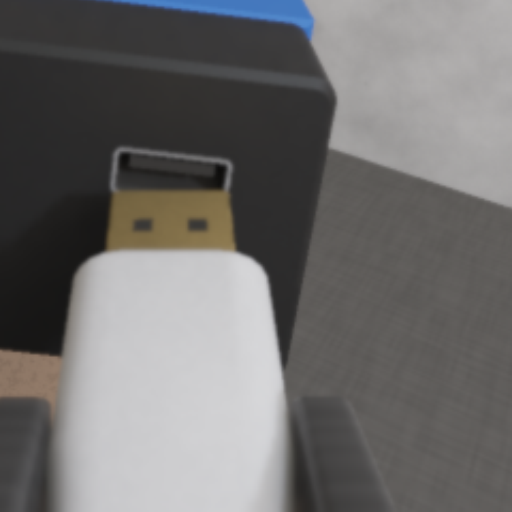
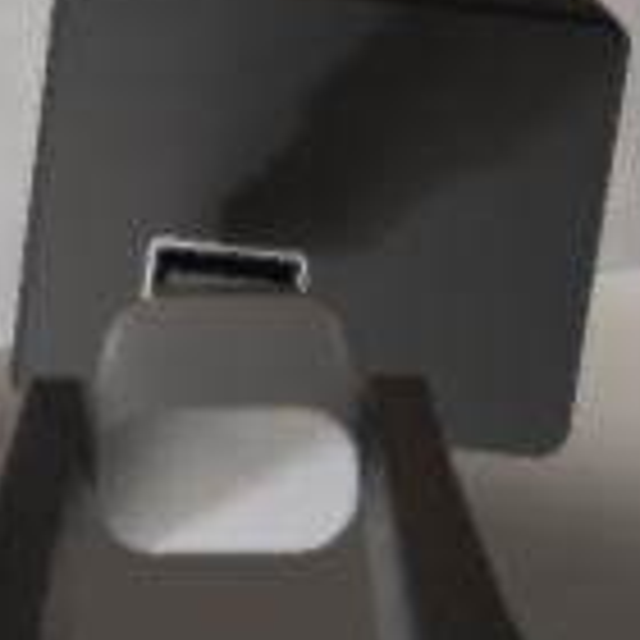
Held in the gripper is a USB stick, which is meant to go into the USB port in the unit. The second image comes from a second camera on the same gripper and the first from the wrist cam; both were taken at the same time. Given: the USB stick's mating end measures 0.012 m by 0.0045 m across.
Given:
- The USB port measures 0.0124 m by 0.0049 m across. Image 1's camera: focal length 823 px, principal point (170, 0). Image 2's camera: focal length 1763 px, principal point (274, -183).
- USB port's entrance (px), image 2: (225, 279)
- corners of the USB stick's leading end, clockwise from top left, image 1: (111, 189), (228, 189), (227, 225), (113, 225)
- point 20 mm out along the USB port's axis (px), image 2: (228, 386)
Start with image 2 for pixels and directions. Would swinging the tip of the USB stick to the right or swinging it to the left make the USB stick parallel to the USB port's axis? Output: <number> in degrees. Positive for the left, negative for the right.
0.5
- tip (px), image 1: (170, 207)
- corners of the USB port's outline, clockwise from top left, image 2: (155, 243), (302, 259), (294, 314), (148, 298)
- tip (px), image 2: (226, 312)
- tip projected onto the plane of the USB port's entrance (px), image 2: (225, 278)
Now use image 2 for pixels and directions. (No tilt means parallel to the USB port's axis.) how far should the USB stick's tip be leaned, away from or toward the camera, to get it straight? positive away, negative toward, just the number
-7.8°
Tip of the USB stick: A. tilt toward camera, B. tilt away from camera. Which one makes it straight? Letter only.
A
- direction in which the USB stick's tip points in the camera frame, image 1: [0.00, -0.39, 0.92]
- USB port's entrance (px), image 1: (171, 176)
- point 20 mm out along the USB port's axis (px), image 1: (168, 281)
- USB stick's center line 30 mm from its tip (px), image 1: (170, 472)
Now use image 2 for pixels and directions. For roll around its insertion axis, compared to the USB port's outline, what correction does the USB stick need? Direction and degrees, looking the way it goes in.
Clockwise 7.2°
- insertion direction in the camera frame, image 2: [-0.04, -0.13, 0.99]
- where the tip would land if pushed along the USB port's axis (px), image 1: (170, 176)
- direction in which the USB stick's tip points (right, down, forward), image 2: [-0.03, 0.00, 1.00]
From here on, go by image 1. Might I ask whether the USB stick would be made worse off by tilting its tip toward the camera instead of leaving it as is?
Yes
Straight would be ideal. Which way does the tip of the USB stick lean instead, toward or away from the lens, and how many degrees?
Toward the lens, 7.7°
